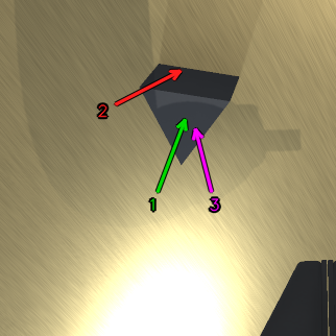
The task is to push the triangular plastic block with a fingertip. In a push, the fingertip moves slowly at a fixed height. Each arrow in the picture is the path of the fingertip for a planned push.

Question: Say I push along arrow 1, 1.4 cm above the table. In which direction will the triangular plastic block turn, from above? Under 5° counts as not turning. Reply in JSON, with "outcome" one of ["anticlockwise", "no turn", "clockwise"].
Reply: {"outcome": "anticlockwise"}
